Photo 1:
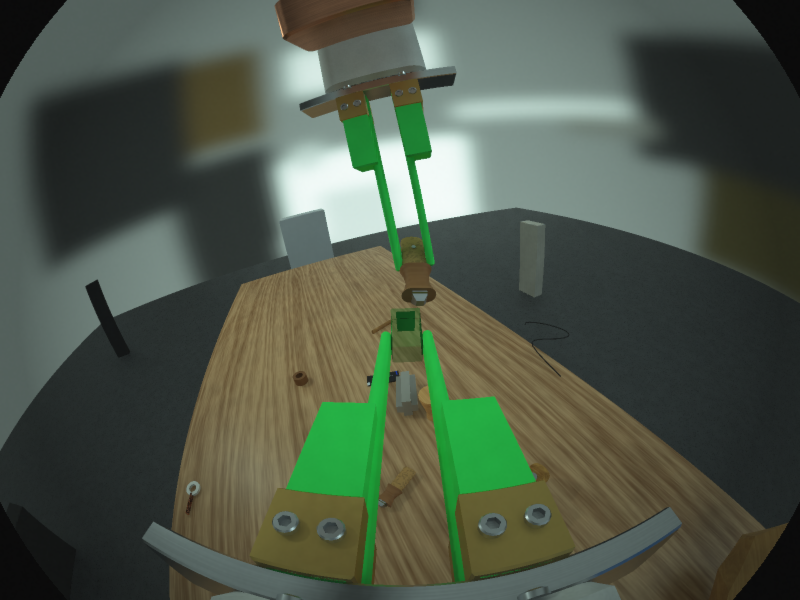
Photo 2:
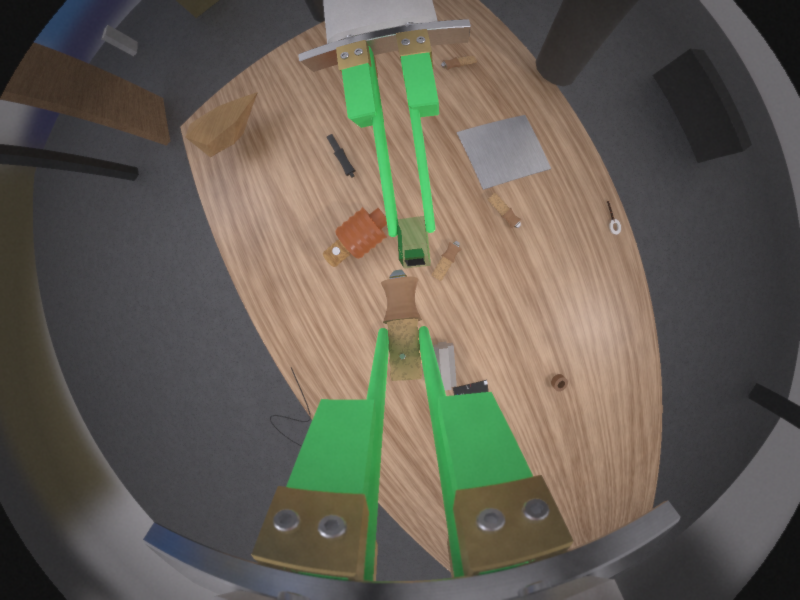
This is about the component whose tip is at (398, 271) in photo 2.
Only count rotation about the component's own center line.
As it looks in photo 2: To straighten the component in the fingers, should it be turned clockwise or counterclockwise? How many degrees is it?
Clockwise, 15°

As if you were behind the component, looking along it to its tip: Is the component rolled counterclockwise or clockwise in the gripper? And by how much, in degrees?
Counterclockwise, 15°

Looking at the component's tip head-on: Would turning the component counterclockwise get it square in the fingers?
Yes
